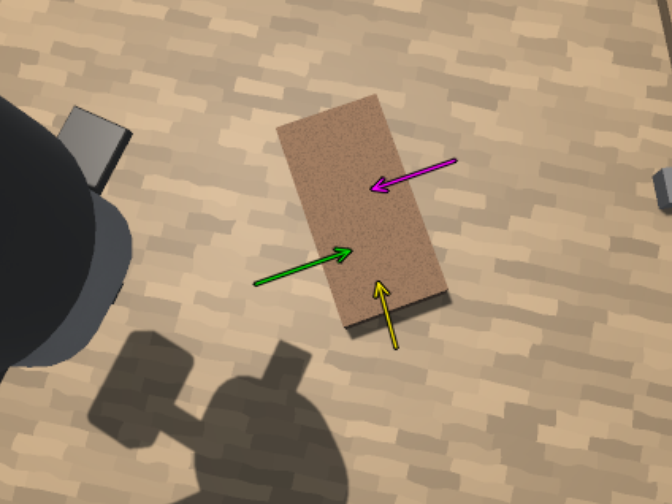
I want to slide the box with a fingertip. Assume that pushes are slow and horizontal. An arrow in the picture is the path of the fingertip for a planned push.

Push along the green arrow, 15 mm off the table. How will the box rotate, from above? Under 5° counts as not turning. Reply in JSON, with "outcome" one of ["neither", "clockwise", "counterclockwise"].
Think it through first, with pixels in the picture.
The push goes from (255, 284) to (349, 250).
In the picture, it goes mostly right.
The center of mass is at (361, 211).
The push's line passes below the center of mass.
Pushing right, below the center of mass, turns it counterclockwise.
Answer: {"outcome": "counterclockwise"}
